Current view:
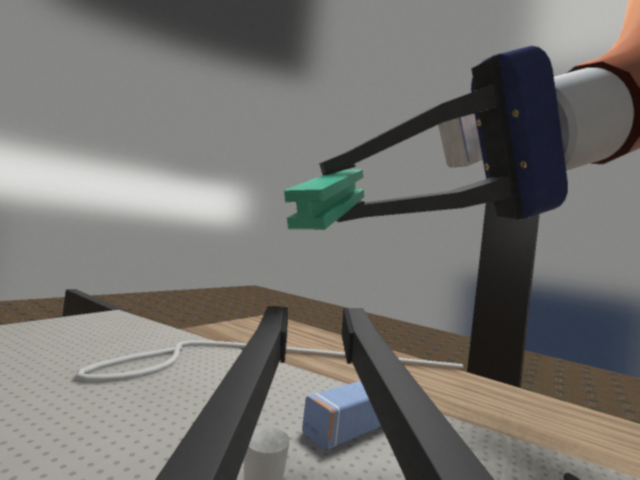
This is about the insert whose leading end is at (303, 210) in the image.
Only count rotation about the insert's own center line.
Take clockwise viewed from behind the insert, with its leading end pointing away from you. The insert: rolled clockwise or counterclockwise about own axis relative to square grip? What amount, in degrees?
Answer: Counterclockwise, 11 degrees
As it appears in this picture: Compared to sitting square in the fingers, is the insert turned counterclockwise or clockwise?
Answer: Clockwise
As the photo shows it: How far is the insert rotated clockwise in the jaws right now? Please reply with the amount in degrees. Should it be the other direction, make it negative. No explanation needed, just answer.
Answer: 11
